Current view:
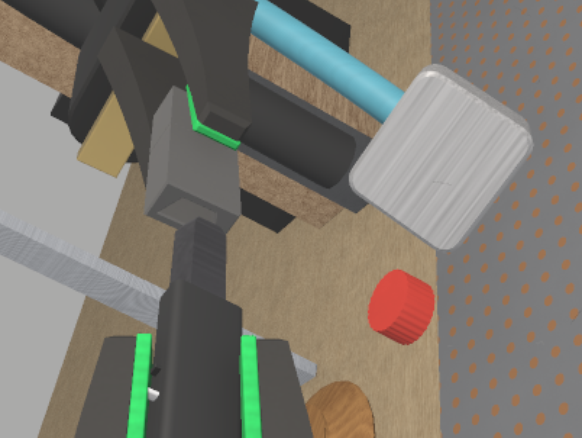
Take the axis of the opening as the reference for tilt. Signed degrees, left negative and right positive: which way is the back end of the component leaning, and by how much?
-2°

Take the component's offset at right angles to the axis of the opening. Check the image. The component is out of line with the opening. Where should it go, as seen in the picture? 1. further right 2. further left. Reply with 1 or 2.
2

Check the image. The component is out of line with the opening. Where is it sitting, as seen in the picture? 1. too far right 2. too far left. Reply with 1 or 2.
1

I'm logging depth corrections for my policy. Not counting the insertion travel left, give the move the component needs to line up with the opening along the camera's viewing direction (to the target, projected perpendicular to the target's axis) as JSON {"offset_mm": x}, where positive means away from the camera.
{"offset_mm": 4.7}
